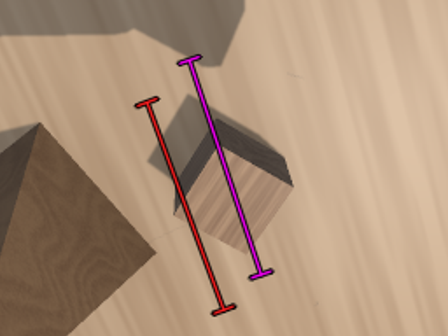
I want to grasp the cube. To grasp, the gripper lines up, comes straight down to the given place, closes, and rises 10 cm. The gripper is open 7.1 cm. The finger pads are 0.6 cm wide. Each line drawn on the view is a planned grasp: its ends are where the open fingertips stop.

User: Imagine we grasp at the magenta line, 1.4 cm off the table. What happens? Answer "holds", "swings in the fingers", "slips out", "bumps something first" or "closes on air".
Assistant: holds
